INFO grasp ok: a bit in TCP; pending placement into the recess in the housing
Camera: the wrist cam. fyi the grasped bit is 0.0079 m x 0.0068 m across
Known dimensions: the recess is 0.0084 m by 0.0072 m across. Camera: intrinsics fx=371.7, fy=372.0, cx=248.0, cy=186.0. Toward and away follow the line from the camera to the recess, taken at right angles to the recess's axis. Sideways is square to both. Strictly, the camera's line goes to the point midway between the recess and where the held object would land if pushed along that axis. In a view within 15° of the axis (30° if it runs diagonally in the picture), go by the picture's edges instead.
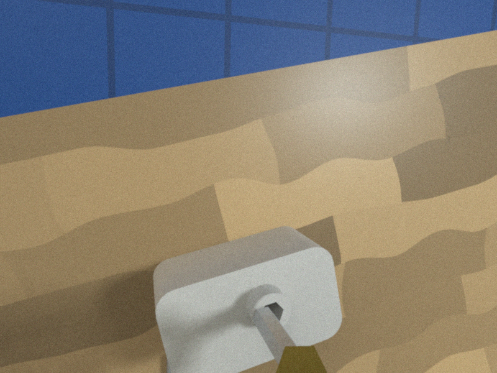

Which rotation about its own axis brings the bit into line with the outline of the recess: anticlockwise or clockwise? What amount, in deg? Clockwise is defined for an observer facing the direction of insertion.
5° anticlockwise

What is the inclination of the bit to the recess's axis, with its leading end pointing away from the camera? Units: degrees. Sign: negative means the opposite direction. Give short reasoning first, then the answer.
If it were straight, the bit would be seen about 33° from end-on
It's seen about 33° from end-on
Its rear end leans 33 - 33 = 0°
So: 0
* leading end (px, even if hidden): (263, 316)
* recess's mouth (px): (272, 313)
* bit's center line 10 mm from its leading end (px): (273, 331)
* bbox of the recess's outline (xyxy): [261, 302, 283, 324]
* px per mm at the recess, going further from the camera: 2.6
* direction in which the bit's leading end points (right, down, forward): [-0.27, -0.15, 0.95]

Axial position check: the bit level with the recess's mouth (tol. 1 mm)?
yes
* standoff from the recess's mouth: 0.2 mm
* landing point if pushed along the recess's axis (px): (263, 316)
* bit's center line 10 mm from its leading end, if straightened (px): (272, 331)
